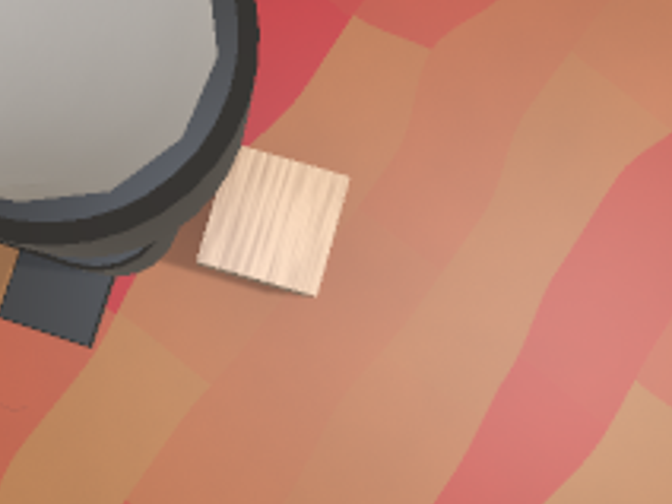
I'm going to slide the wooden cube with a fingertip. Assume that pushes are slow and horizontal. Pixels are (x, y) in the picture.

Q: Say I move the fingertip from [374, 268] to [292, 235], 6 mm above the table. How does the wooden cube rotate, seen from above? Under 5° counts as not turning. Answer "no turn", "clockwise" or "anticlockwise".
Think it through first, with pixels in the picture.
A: In the picture, it goes mostly left.
The center of mass is at [270, 223].
The push's line passes through the center of mass.
Pushing left, through the center of mass, slides it with almost no turn.
Answer: no turn
